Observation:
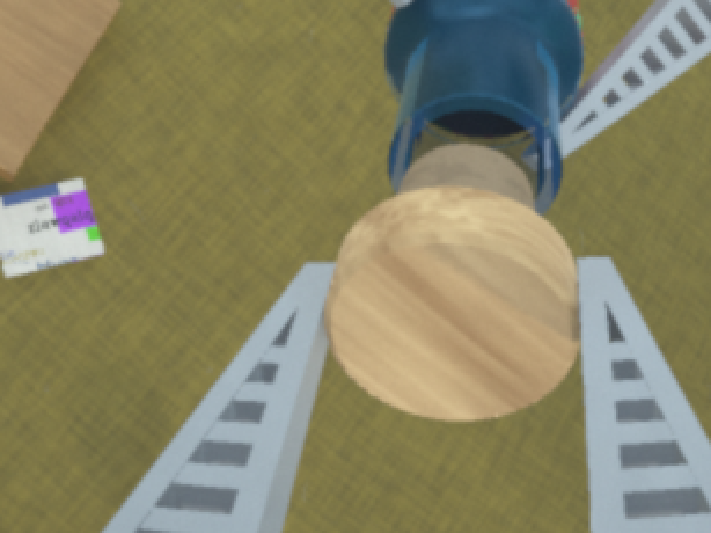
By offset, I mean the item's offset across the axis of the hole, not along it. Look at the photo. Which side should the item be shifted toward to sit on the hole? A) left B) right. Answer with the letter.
B
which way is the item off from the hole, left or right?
left
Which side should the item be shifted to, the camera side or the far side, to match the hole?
The far side, 5.2 mm.
